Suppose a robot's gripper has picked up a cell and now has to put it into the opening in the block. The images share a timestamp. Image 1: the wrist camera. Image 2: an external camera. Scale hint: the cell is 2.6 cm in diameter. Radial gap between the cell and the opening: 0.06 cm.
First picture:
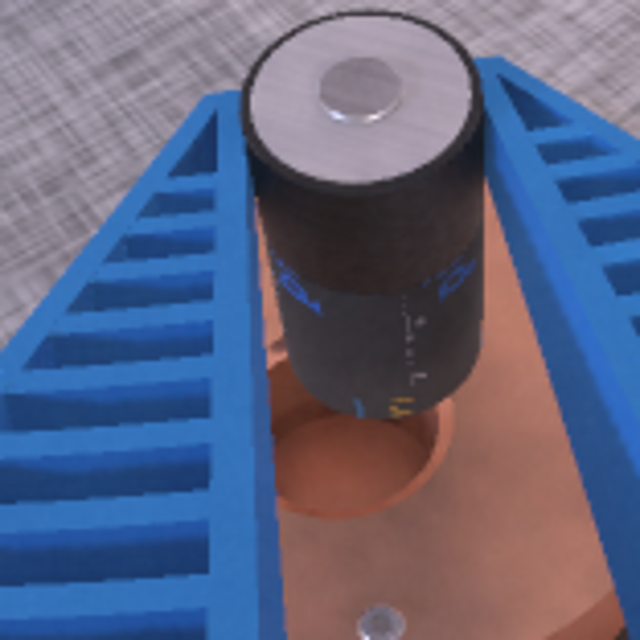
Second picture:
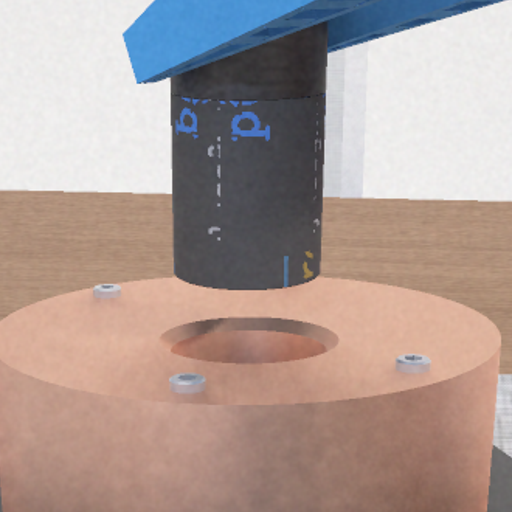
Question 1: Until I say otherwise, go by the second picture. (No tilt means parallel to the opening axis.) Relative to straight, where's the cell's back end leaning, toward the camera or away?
It's leaning toward the camera.
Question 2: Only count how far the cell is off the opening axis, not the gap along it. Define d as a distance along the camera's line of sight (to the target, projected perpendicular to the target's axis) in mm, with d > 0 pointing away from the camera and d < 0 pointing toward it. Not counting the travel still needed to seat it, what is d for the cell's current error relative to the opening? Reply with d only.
9.7
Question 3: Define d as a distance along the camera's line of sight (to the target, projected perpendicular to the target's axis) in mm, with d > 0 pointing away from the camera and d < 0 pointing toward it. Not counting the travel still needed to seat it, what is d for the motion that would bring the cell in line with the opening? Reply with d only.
-9.7
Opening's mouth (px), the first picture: (337, 417)
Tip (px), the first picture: (384, 335)
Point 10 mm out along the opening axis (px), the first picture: (334, 380)
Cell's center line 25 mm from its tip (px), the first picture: (374, 229)
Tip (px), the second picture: (246, 272)
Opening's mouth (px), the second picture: (248, 338)
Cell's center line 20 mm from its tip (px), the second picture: (247, 157)
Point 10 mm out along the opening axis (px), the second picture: (248, 281)
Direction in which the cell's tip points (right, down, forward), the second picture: [0.01, 0.91, 0.42]
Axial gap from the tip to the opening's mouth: 9.4 mm
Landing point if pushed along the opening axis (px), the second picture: (246, 324)
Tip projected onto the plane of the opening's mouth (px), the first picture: (386, 371)
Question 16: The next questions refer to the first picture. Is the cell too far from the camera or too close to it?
Too far from the camera, by 6.8 mm.
